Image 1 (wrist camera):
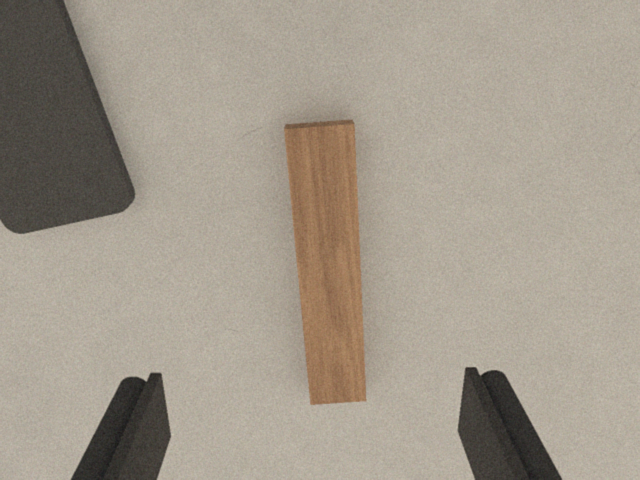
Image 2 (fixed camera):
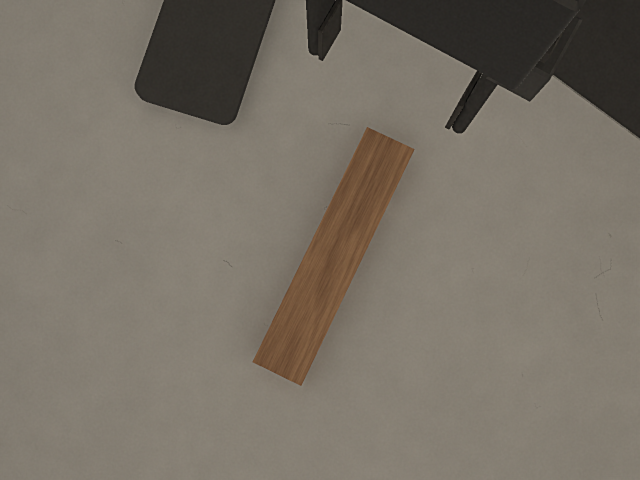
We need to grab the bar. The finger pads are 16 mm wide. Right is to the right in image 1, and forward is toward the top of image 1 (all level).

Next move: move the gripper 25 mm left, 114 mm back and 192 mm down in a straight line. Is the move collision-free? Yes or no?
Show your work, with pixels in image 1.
Path of the gripper's tip: [314, 401] to [272, 339]
Height above the table: 179 mm to -13 mm
After 196 mm, a finger hits the bar at [328, 330].
Answer: No
